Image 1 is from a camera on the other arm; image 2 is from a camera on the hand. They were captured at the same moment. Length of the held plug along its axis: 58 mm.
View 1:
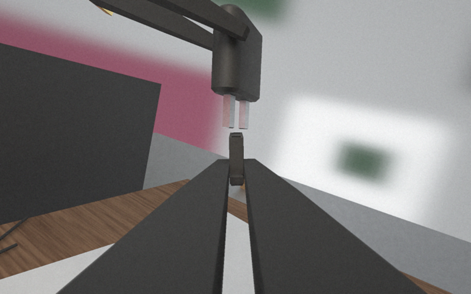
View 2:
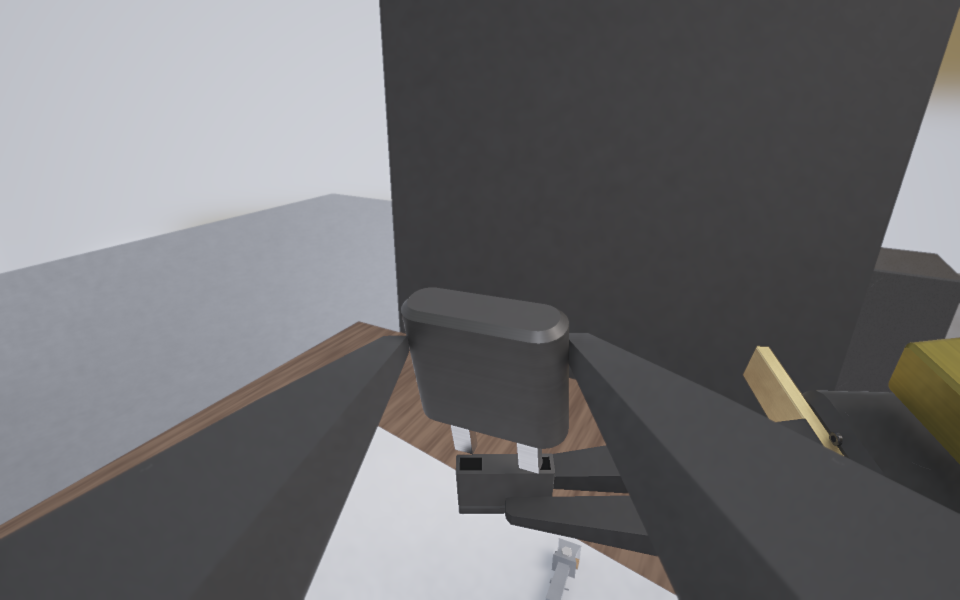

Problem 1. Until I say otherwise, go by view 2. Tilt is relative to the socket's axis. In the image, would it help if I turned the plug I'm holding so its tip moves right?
No
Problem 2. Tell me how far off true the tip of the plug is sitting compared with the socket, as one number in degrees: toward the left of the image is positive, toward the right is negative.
-4.7°
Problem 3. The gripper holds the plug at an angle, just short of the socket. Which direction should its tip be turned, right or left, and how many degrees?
Left, 4.7 degrees
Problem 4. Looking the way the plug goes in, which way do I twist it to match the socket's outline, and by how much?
Counterclockwise, 22.9°
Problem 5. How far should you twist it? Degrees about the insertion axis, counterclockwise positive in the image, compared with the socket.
+22.9
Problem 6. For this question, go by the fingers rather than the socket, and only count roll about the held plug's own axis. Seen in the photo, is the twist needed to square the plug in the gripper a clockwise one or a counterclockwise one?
It's a counterclockwise twist.
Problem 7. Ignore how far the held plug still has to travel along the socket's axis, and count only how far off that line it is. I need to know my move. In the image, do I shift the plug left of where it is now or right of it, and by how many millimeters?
Right of it, 2.3 mm
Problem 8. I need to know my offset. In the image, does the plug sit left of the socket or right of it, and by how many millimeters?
Left of it, 2.3 mm
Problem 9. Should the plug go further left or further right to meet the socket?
right
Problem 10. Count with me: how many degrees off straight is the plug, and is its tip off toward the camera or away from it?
3.0 degrees, toward the camera.
